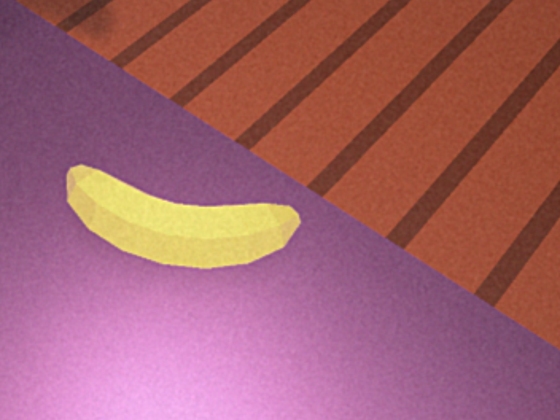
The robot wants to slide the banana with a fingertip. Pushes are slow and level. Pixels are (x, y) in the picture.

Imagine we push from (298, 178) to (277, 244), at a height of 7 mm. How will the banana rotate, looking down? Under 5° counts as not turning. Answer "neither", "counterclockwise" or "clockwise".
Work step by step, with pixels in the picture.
In the picture, it goes mostly down.
The center of mass is at (172, 222). Projected to the push's height, it's at (172, 229).
The push's line passes right of the center of mass.
Pushing down, right of the center of mass, turns it clockwise.
Answer: clockwise
